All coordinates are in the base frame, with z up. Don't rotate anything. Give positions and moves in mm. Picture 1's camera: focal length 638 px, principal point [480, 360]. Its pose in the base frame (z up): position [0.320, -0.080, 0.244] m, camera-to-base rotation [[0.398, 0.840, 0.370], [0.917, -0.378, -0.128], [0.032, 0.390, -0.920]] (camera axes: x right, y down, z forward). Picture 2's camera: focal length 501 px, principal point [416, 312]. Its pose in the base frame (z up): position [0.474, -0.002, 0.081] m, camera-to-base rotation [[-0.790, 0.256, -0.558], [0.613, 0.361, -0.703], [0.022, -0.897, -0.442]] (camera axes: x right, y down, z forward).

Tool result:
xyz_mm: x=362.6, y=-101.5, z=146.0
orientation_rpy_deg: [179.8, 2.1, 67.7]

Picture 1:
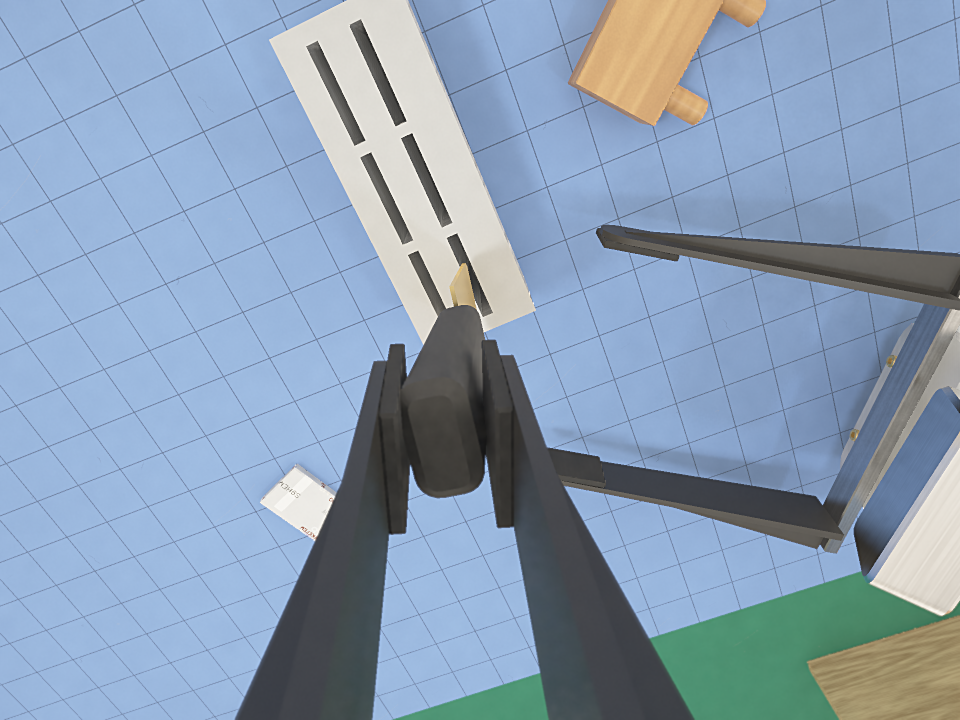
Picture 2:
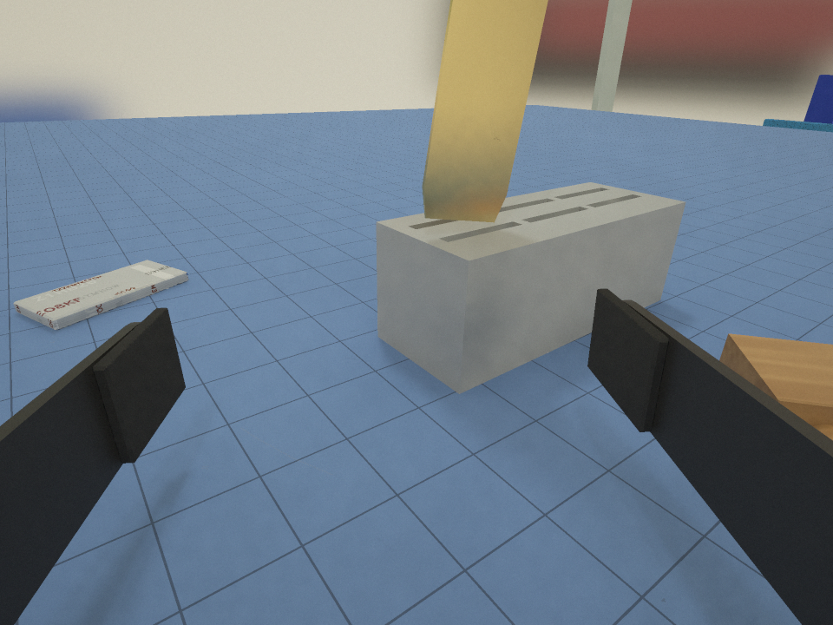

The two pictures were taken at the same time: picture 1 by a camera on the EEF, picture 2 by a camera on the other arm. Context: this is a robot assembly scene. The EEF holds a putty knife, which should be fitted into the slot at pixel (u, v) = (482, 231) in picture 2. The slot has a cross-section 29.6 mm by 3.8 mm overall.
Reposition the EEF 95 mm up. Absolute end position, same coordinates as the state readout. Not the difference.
x=362.6, y=-101.5, z=241.0
